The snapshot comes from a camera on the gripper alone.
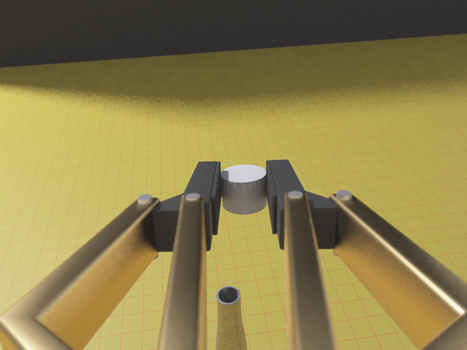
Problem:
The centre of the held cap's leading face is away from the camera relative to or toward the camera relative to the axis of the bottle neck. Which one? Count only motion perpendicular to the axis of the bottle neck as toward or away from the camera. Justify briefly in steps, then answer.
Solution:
Leading end at [244, 203], bottle neck at [228, 294]
Gap along the axis ≈ 50.2 mm
Pushed straight on, it lands at [246, 286]
Its miss has a component of 7.5 px away from the camera
Scale that way ≈ 1.6 px/mm
Offset = 7.5 / 1.6 = 4.7 mm
=> Away
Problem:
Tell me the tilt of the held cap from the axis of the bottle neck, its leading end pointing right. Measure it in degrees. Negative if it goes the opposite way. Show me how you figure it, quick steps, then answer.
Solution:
Leading end at [244, 203]
10 mm back along its center line: [243, 182]
If it were straight, that would be at [244, 184]
The difference has a component of 0.4 px left
At about 2.43 px/mm, that's 0.4 / 2.43 = 0.2 mm
Its rear end leans asin(0.2 / 10) = 1° that way, so its leading end points right
=> +1
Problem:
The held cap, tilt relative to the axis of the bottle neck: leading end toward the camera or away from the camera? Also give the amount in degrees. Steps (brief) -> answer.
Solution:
If it were straight, the held cap would be seen about 54° from end-on
It's seen about 63° from end-on
Its rear end leans 63 - 54 = 9° away from the camera, so its leading end points toward the camera
=> Toward, 9°
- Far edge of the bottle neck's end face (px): [228, 285]
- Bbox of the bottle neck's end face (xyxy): [216, 285, 240, 304]
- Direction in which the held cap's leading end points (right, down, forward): [0.05, 0.92, 0.39]
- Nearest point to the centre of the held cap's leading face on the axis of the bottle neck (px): [223, 211]
